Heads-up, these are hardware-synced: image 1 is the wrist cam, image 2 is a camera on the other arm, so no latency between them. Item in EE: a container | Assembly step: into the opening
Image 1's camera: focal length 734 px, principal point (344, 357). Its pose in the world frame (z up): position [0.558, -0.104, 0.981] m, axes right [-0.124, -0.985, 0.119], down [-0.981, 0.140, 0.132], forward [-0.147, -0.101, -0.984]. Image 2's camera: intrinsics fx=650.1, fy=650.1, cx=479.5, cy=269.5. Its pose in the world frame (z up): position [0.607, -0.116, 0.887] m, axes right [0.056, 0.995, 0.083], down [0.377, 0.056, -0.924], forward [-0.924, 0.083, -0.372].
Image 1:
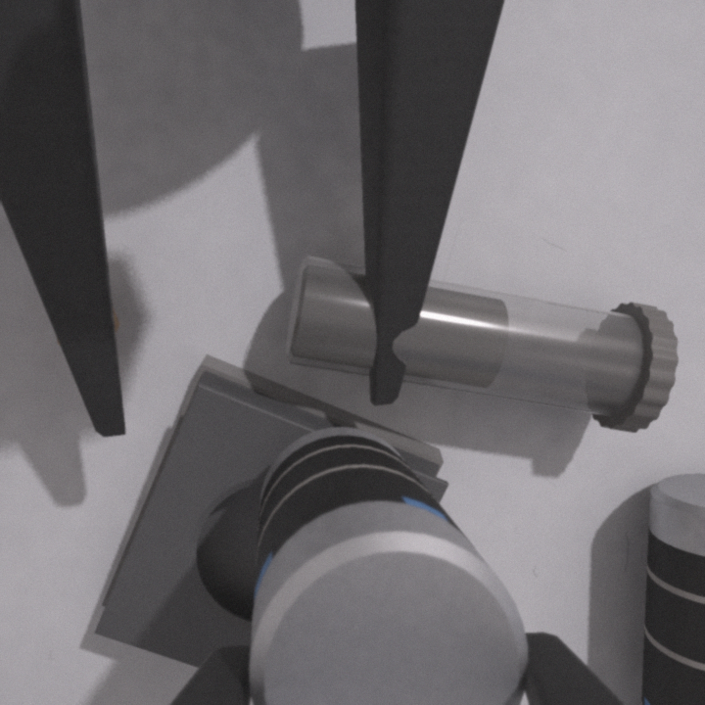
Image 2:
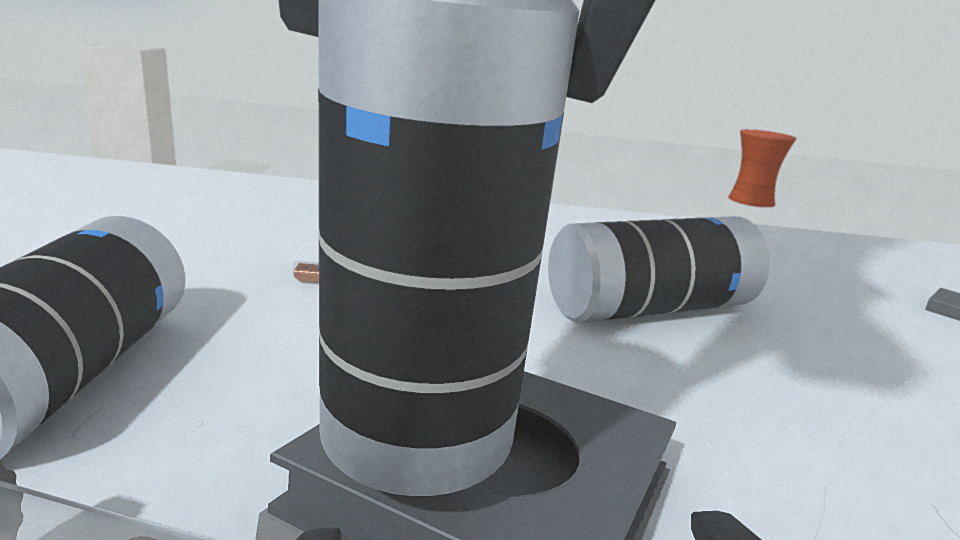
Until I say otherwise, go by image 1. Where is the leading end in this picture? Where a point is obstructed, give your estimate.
(338, 502)

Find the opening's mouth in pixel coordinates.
(275, 557)

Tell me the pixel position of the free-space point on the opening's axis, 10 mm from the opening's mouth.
(275, 576)

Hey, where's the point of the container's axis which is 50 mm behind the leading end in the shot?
(362, 579)

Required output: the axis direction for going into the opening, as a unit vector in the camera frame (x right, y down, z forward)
[-0.08, -0.22, 0.97]

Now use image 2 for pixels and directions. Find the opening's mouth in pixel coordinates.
(492, 435)

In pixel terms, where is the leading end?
(417, 433)

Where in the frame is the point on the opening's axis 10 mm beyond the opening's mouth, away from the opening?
(498, 397)

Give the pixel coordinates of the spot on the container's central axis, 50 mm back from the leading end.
(435, 199)

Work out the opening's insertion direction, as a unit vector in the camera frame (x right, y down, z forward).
[-0.13, 0.95, 0.28]

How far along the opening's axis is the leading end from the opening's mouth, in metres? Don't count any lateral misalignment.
0.0095 m

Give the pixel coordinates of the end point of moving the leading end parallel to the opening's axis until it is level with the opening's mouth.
(412, 473)

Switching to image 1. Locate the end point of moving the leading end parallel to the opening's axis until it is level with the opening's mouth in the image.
(335, 487)

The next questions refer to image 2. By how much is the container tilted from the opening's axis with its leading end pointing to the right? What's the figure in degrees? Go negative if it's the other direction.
1

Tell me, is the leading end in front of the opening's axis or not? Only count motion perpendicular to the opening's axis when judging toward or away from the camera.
yes

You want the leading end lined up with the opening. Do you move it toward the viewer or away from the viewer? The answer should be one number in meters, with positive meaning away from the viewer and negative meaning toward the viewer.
0.0191

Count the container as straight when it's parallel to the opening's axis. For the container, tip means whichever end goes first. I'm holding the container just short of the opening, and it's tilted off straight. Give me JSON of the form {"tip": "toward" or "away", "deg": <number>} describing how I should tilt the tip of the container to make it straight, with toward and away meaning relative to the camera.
{"tip": "toward", "deg": 8}

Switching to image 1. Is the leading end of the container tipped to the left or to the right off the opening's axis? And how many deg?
left, 1 degree

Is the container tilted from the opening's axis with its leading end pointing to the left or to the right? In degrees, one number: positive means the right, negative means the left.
-1
